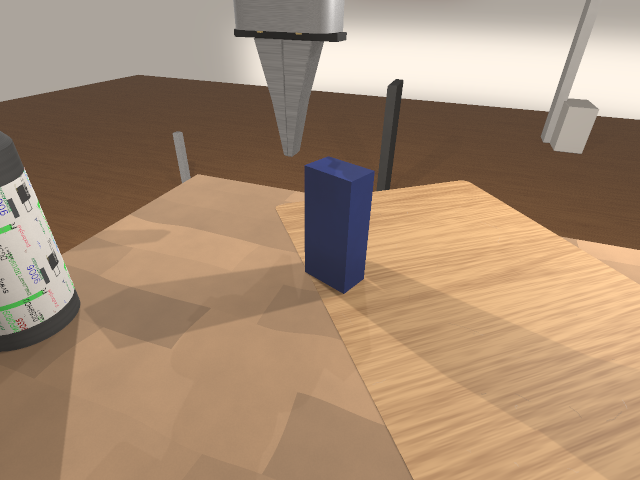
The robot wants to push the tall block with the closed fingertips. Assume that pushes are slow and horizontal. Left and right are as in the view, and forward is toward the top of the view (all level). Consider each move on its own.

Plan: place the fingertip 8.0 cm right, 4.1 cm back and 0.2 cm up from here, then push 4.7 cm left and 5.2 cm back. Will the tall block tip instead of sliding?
Yes

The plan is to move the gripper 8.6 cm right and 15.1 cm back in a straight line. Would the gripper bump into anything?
Yes
